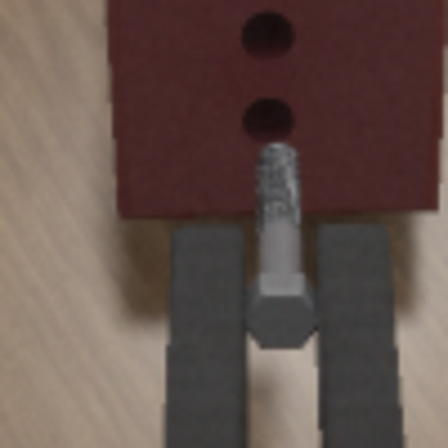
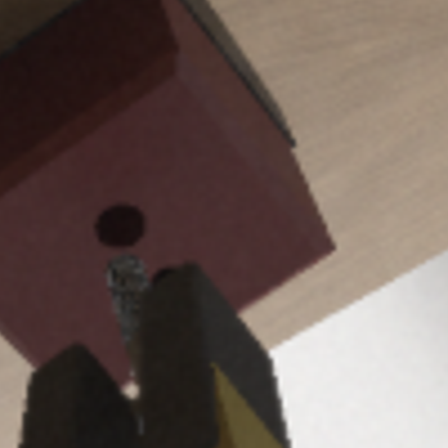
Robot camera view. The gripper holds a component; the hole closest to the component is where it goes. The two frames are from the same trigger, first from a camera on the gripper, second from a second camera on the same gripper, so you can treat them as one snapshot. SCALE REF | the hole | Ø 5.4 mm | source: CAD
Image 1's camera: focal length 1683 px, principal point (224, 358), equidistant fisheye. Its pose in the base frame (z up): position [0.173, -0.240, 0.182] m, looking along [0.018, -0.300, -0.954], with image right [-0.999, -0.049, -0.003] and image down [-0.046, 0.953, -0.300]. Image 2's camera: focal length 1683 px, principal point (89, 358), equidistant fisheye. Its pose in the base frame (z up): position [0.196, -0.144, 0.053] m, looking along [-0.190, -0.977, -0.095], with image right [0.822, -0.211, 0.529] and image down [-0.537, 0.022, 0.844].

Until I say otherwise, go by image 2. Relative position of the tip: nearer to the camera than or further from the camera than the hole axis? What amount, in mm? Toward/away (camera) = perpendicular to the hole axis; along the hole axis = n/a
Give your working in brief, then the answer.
Image 2: tip at (124, 270), hole at (120, 226)
Image 1: tip at (278, 160), hole at (268, 121)
Let g be the gap along the axis, d the offset away from image 2's camera, and s the offset to the right in image 2
s ≈ -0.6 mm
In image 2 it looks 4.3 mm out along the axis: 0.51 g + 0.86 d = 4.3
In image 1 it looks 3.9 mm out along the axis: 0.46 g - 0.78 d - 0.43 s = 3.9
Solving: g = 8.2 mm, d = 0.2 mm
=> Further, 0.2 mm

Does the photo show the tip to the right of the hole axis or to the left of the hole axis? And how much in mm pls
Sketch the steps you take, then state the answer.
Tip at (124, 270), hole at (120, 226)
Gap along the axis ≈ 8.2 mm
Pushed straight in, it lands at (115, 229)
Its miss has a component of 5.9 px to the left
Scale that way ≈ 9.7 px/mm
Offset = 5.9 / 9.7 = 0.6 mm
=> Left, 0.6 mm

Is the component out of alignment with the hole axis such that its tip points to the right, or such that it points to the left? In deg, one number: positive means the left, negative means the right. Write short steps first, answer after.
Tip at (124, 270)
10 mm back along its center line: (139, 322)
If it were straight, that would be at (137, 325)
The difference has a component of 3.3 px to the right
At about 10.64 px/mm, that's 3.3 / 10.64 = 0.3 mm
Its back end leans asin(0.3 / 10) = 2° that way, so its tip points to the left
=> +2

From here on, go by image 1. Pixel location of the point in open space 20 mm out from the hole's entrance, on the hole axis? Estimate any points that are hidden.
(278, 220)

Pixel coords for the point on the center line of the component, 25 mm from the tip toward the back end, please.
(281, 302)

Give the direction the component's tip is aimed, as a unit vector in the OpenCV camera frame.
[0.02, -0.59, 0.81]

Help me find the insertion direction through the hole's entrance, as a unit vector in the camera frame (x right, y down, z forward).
[-0.02, -0.58, 0.82]

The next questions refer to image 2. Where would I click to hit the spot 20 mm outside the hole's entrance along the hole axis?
(145, 333)

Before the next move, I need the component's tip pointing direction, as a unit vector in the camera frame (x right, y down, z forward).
[-0.13, -0.53, 0.84]

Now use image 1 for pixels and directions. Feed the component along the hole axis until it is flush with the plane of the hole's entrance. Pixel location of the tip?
(274, 122)

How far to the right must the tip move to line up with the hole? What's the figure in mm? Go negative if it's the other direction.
-0.6

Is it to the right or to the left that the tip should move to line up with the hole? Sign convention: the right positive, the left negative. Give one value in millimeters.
-0.6
